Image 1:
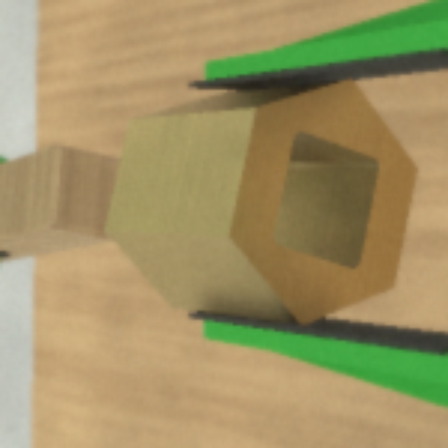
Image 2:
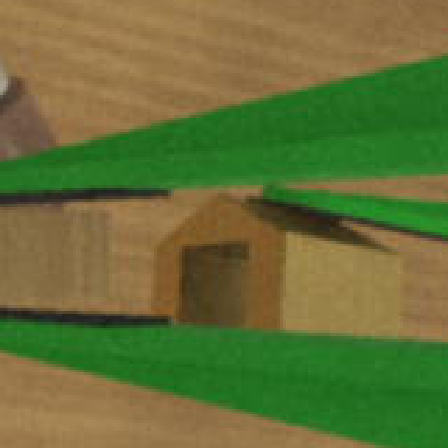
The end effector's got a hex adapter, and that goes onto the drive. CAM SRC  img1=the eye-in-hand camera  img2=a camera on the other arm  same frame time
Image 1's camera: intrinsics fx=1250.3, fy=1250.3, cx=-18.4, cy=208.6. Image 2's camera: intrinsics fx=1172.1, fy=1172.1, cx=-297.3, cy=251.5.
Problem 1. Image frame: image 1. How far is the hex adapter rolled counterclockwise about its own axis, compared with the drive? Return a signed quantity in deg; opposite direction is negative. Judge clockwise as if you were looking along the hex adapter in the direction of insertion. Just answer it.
-4
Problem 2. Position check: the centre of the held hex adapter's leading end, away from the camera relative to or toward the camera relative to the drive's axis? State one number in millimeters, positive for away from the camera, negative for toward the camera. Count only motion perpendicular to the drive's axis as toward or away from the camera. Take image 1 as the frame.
-1.3
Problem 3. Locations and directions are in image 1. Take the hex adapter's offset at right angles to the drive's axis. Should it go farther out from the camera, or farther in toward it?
Farther out from the camera, 1.3 mm.
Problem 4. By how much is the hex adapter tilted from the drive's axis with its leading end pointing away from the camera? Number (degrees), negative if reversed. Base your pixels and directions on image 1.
3
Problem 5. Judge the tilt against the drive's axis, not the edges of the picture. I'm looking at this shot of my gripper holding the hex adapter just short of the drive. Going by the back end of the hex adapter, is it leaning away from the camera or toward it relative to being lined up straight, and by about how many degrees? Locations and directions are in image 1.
Toward the camera, 3°
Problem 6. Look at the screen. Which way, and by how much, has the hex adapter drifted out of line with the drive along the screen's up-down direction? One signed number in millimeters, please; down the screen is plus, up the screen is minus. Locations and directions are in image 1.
+4.5 mm
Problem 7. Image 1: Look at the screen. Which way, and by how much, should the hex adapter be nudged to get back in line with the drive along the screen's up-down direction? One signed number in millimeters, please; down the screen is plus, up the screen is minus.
-4.5 mm
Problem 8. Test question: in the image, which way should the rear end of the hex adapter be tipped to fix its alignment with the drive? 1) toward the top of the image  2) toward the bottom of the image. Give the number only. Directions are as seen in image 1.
1
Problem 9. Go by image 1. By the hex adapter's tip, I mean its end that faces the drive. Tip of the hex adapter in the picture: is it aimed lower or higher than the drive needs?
higher
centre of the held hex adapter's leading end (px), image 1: (193,200)
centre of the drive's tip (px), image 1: (90,191)
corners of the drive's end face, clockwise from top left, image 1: (62,149), (123,163), (117,234), (55,221)
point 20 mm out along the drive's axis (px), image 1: (170,170)
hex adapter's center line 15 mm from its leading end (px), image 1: (269,200)
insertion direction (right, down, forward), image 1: [-0.47, 0.13, 0.88]
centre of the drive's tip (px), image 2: (84,255)
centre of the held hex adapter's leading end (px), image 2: (212,285)
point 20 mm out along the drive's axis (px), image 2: (190,255)
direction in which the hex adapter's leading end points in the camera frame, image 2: [-0.91, -0.14, -0.39]
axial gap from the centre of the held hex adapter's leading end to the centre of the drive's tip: 24.8 mm
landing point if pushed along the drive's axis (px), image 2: (82,287)
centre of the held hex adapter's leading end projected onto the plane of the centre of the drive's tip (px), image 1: (90,222)
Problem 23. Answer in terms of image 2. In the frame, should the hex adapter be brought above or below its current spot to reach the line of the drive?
Above
